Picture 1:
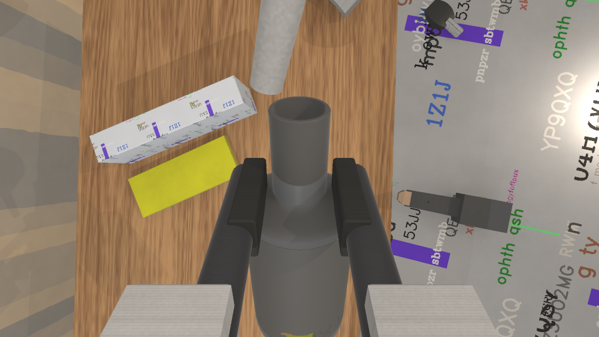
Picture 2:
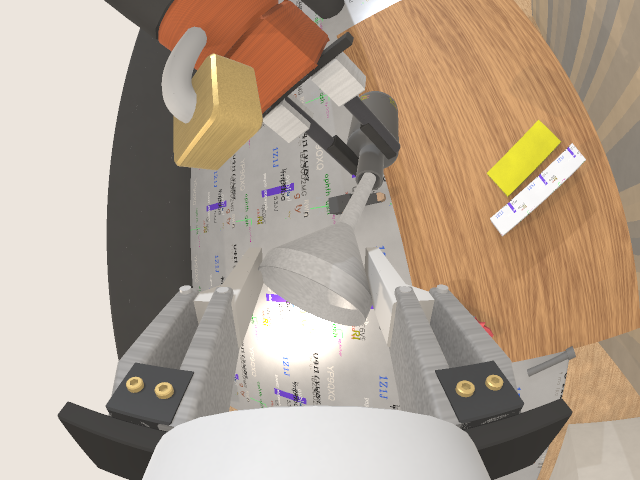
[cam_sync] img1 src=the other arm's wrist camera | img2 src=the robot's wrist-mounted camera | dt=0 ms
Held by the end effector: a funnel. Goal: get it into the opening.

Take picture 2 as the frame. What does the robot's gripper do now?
Swing the funnel's rear end 14 degrees to the right and 5 degrees toward the viewer, pivoting on its tip. Move the funnel 13.2 mm away from the viewer. Then guide it straight in.
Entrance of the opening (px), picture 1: x=299, y=108
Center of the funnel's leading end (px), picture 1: x=266, y=86
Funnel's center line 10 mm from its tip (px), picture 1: x=273, y=50
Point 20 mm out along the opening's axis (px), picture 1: x=299, y=40
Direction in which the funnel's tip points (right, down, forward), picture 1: [-0.24, 0.74, 0.63]
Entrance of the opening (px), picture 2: x=369, y=181
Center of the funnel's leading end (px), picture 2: x=369, y=177
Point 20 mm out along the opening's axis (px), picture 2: x=366, y=201
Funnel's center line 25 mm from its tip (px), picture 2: x=356, y=205
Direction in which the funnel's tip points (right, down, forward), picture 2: [0.42, -0.79, 0.44]
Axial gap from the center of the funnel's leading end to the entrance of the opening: 10.6 mm
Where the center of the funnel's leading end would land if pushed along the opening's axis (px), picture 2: x=370, y=166
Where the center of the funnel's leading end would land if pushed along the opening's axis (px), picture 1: x=268, y=122
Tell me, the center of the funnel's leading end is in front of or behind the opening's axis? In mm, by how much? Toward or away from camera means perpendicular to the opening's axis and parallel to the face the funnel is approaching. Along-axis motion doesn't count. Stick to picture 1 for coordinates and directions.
9.3 mm in front
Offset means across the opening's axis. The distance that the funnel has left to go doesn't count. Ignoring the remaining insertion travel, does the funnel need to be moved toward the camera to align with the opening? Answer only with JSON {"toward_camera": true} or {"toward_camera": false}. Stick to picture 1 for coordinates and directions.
{"toward_camera": false}
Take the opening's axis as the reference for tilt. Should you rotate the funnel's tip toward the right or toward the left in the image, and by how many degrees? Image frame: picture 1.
Toward the right, 14°
